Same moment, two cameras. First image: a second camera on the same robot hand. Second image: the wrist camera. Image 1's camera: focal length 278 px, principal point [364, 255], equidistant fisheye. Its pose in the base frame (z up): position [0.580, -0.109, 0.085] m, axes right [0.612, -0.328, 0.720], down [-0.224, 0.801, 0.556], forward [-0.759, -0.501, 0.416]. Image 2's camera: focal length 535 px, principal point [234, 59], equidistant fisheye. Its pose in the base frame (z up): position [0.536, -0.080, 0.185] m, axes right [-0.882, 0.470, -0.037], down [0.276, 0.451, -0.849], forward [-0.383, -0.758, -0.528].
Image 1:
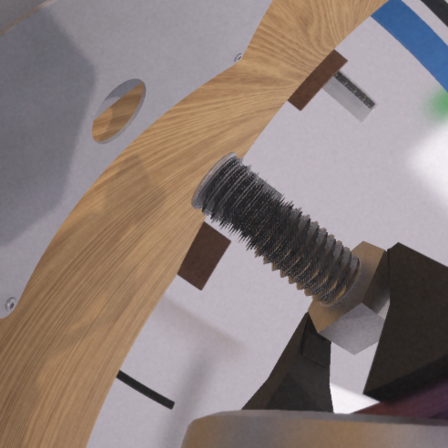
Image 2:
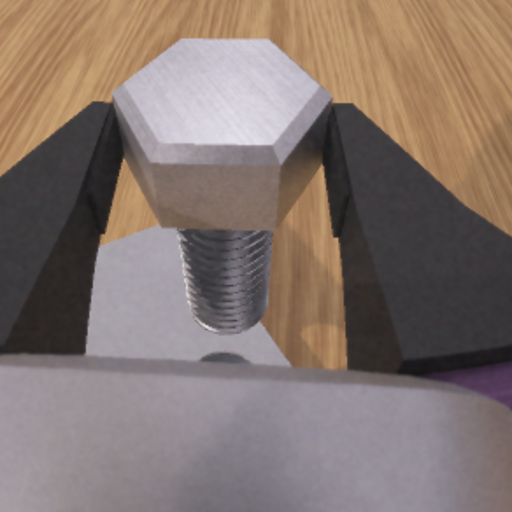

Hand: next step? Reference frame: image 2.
Tilt the held part's rear end 3° farther from the camera, pivoting on its tip. Shift the held part 0.0035 m left and 0.0065 m closer to the camera. Then push it straight in.
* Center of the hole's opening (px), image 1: [119, 111]
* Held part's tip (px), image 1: [211, 177]
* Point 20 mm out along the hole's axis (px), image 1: [165, 149]
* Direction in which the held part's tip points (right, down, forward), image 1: [-0.70, -0.60, -0.39]
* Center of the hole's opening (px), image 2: [223, 380]
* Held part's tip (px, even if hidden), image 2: [228, 302]
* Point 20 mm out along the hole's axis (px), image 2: [219, 351]
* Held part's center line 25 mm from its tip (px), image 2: [225, 244]
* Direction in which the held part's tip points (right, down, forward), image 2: [0.01, 0.83, 0.56]
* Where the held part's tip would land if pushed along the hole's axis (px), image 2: [233, 360]
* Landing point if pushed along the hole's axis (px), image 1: [132, 114]

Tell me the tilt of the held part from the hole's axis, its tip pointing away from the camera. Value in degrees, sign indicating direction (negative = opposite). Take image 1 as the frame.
1
